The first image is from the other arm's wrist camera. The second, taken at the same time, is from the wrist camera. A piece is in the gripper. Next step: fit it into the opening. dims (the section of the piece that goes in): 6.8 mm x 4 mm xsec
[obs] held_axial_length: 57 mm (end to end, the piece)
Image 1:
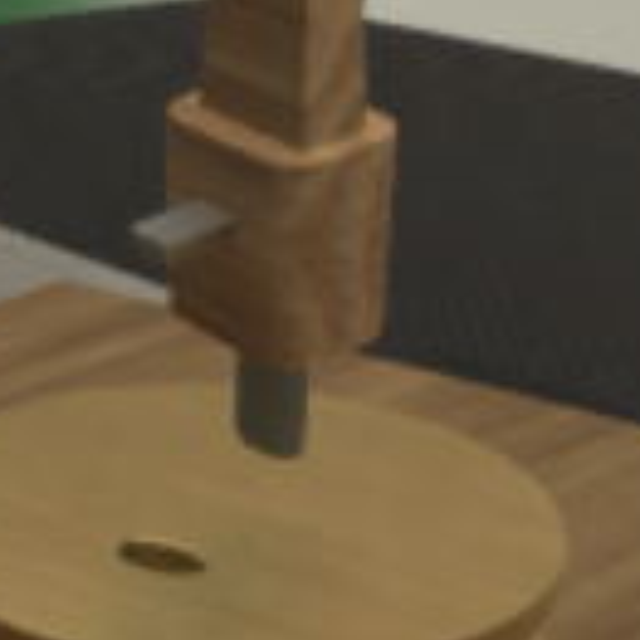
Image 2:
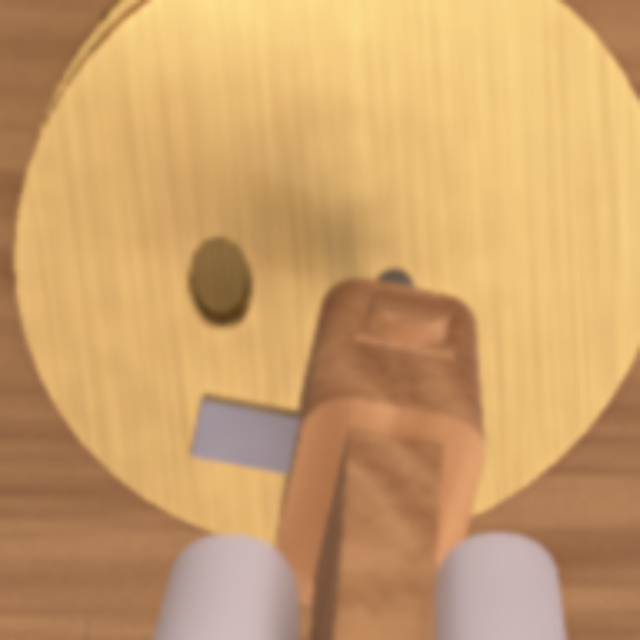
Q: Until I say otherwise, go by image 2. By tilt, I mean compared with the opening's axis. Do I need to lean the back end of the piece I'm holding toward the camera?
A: Yes.

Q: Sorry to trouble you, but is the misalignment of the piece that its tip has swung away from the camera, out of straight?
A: No

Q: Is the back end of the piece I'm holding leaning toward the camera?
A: No.

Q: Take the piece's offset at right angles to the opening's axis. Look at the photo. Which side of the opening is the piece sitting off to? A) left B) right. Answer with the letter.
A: B

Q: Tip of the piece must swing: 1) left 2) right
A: 1

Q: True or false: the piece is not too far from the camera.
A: False

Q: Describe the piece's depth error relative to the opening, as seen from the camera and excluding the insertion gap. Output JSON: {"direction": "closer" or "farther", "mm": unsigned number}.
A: {"direction": "farther", "mm": 3}

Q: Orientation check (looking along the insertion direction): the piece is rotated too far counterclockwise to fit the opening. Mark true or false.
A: False
